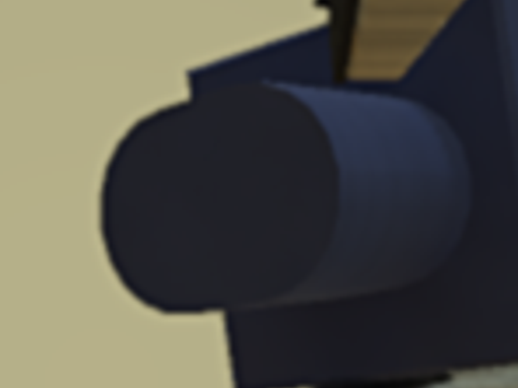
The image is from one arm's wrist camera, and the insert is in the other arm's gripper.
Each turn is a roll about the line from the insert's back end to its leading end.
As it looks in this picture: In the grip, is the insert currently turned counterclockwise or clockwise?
Counterclockwise
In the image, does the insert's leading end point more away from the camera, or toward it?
Toward
